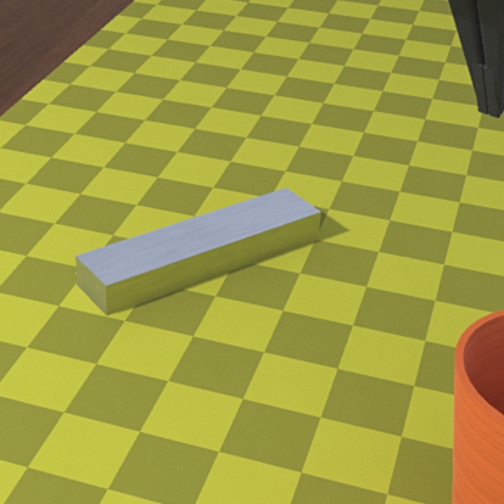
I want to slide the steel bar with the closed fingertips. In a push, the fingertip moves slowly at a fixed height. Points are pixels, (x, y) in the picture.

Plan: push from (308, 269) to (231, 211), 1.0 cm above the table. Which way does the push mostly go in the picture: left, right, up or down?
left

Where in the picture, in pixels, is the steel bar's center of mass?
(202, 247)

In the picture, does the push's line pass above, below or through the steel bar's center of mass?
Above it

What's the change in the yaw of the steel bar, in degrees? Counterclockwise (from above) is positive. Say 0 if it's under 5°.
32
